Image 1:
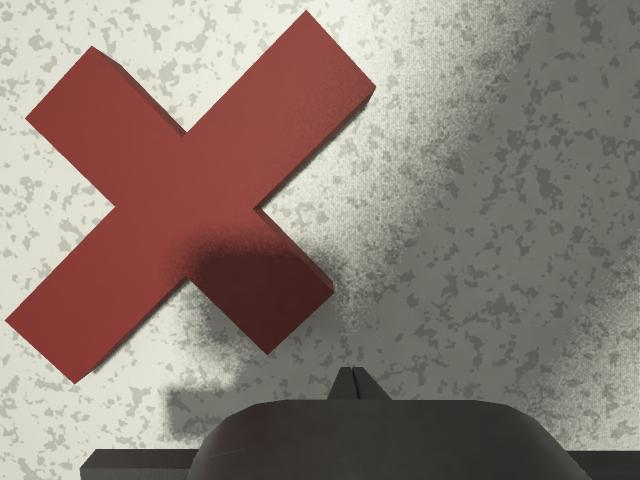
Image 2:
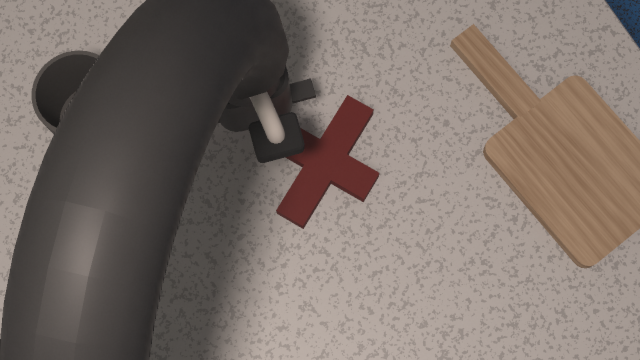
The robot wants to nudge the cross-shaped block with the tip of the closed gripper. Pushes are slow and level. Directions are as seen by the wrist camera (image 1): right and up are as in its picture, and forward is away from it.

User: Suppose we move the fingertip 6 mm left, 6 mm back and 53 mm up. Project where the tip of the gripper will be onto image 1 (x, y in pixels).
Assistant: (334, 200)

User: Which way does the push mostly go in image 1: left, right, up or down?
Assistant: up

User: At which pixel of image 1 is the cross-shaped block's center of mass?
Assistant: (192, 207)

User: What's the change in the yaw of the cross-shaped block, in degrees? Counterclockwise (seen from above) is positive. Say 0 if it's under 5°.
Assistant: 23

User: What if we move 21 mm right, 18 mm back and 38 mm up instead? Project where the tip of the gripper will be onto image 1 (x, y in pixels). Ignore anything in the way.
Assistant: (436, 254)

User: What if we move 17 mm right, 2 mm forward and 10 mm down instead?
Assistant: (403, 400)
